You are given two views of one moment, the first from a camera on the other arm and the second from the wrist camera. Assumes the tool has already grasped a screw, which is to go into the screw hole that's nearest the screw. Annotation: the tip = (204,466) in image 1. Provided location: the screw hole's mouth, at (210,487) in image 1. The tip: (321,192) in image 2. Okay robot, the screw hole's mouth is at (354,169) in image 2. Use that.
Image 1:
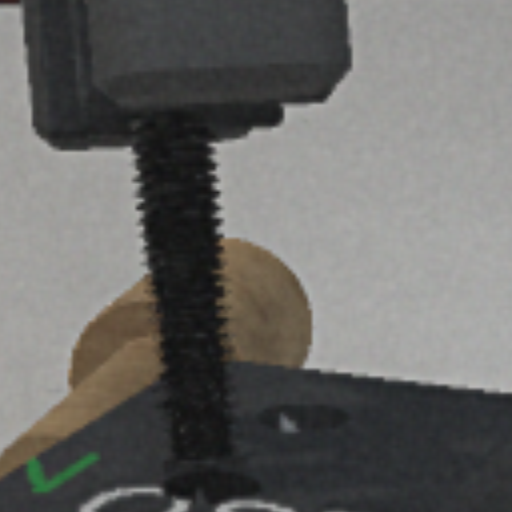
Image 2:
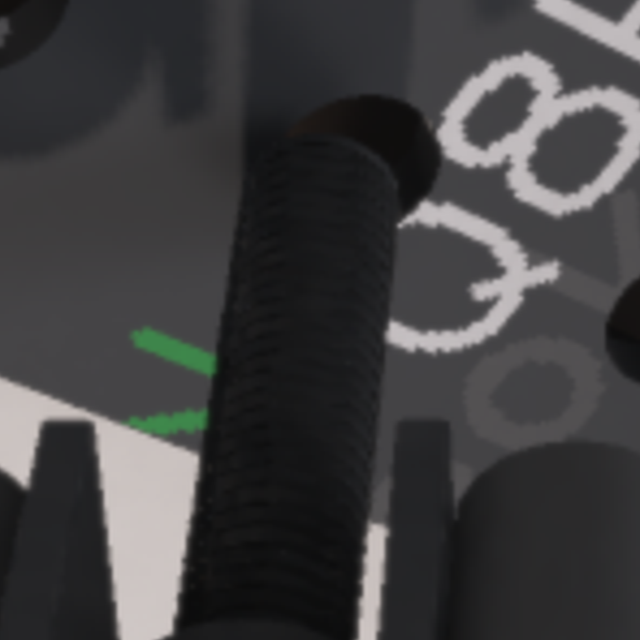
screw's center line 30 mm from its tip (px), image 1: (172,135)
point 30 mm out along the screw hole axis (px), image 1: (210,157)
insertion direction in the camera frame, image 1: [-0.02, 0.94, 0.33]
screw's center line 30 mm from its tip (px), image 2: (267,615)
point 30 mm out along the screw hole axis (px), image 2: (532,556)
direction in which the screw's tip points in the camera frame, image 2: [0.00, -0.56, 0.83]
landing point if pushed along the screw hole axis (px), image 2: (315,177)
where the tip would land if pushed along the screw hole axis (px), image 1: (204,480)
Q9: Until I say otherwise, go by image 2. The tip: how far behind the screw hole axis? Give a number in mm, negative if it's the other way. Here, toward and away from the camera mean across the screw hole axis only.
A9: -0.6
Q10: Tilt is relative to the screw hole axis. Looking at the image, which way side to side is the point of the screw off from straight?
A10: Right
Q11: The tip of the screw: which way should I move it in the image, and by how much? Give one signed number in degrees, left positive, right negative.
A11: 18°
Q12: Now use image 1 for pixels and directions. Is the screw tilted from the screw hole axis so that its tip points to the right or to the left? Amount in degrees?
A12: right, 5 degrees
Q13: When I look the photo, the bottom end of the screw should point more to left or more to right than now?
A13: left
